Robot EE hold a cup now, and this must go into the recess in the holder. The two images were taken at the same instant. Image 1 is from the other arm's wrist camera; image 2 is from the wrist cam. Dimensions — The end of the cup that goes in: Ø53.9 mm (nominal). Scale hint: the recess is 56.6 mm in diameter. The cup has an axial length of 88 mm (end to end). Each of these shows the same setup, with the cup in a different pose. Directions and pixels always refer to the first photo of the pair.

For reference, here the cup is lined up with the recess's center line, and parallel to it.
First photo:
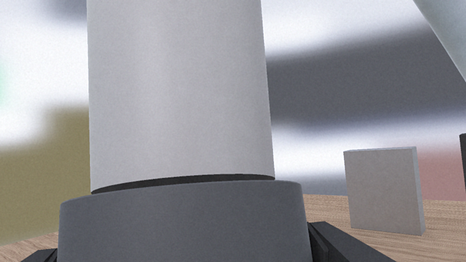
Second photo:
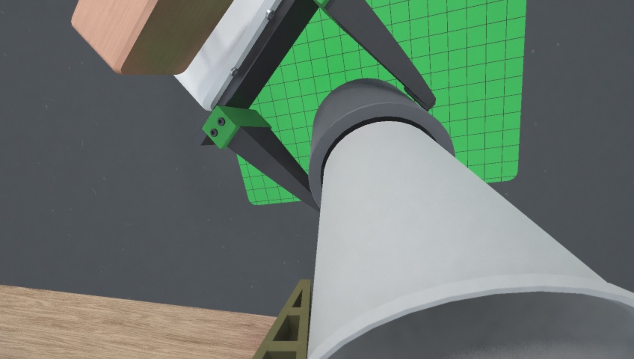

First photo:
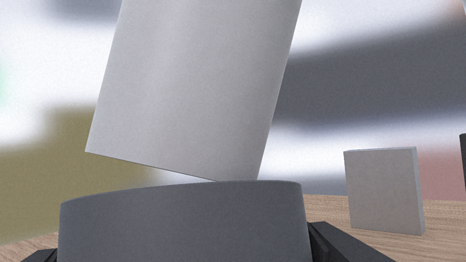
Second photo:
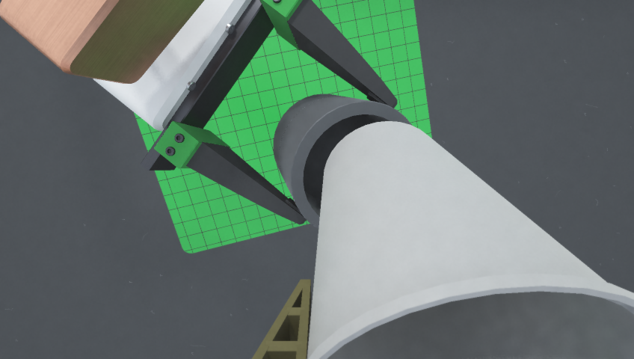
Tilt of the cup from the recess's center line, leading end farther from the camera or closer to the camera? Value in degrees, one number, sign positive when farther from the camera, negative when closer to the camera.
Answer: 8

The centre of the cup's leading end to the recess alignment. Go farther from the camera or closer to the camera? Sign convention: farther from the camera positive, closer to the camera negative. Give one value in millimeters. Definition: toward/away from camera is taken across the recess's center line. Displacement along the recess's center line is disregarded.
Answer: -5

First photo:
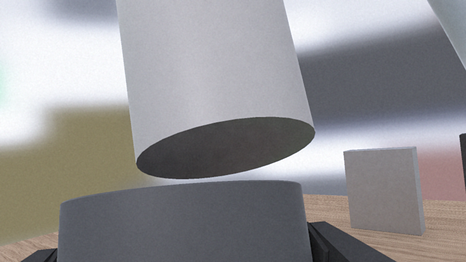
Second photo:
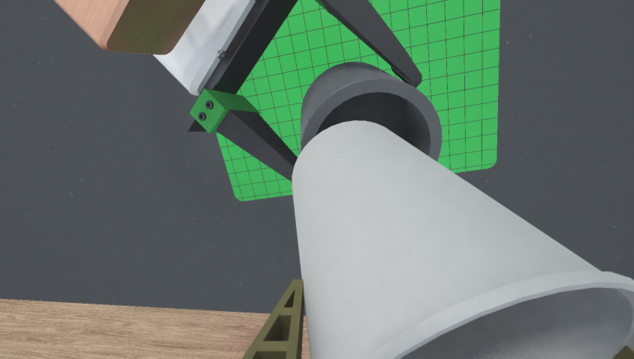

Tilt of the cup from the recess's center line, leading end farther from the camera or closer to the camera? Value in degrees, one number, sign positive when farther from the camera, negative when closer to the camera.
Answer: -6

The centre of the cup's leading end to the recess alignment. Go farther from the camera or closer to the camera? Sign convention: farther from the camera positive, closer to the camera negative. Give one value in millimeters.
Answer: 3

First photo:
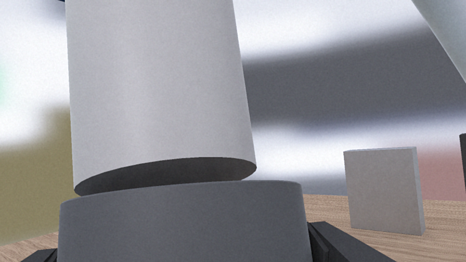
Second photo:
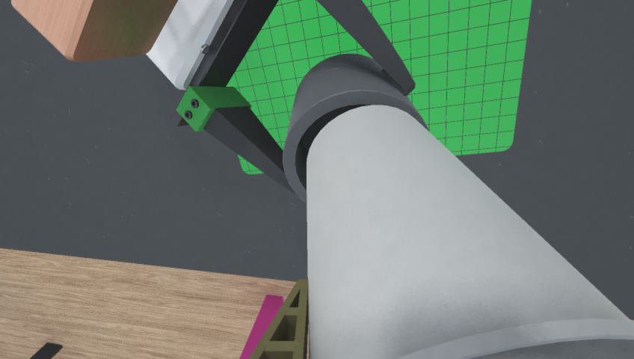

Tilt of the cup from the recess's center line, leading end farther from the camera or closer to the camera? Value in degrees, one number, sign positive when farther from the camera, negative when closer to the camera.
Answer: -5

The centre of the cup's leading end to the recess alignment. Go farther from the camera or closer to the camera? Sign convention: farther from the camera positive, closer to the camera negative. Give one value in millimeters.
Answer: -2

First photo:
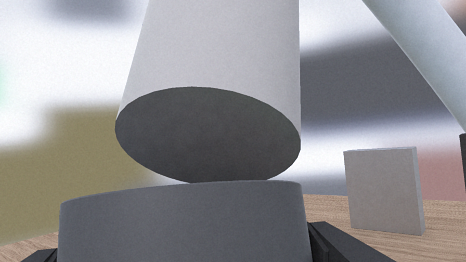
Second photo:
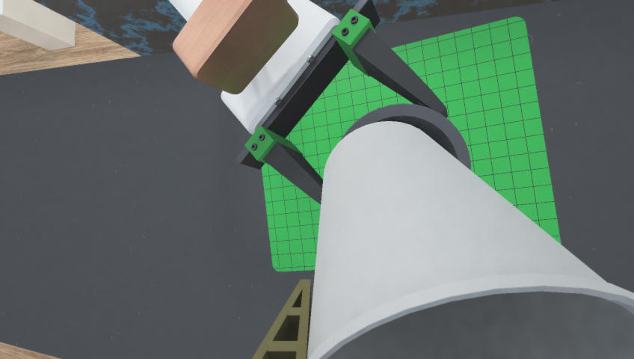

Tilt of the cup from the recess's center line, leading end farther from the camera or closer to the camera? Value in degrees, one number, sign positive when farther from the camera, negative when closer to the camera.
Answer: -18

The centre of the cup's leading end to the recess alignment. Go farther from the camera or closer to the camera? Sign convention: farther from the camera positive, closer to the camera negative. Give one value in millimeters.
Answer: 7
